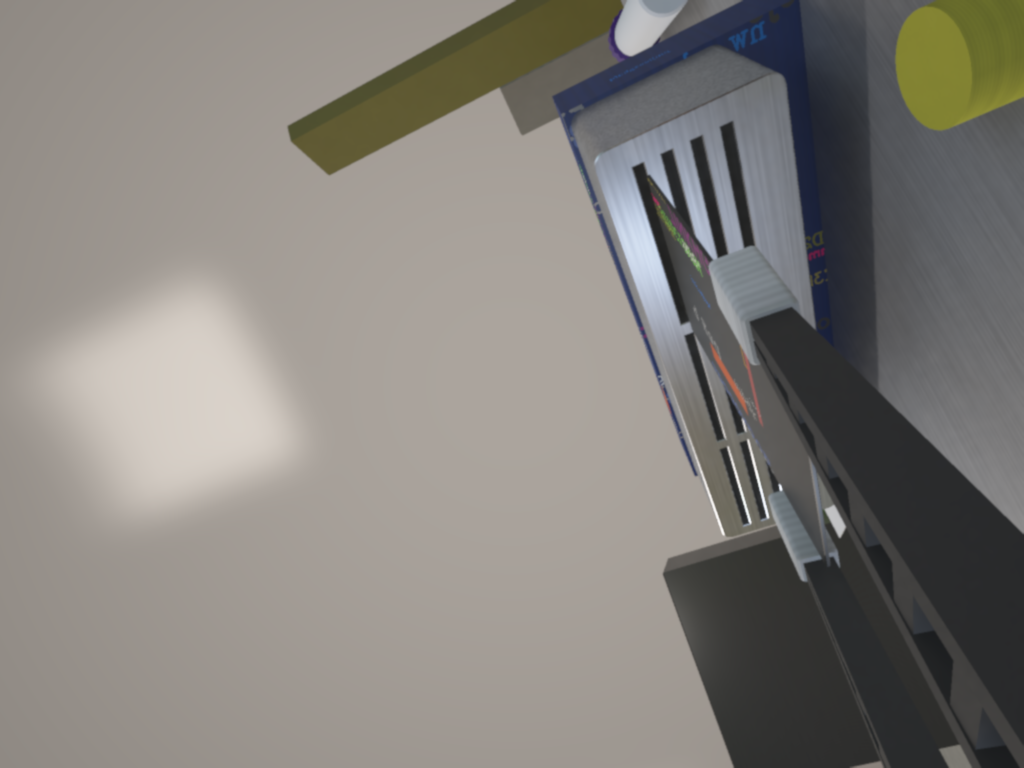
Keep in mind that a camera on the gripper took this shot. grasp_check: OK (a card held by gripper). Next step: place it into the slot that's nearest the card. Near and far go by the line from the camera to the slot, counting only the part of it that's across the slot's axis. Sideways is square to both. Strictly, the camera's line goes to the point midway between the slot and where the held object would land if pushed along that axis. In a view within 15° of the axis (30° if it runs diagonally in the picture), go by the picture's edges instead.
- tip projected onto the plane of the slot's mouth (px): (667, 250)
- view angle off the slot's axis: 32°
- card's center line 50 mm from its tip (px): (738, 363)
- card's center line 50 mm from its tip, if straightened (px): (737, 363)
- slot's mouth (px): (664, 251)
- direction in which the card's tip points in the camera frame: [-0.07, -0.63, 0.77]
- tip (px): (672, 259)
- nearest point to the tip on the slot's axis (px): (669, 260)
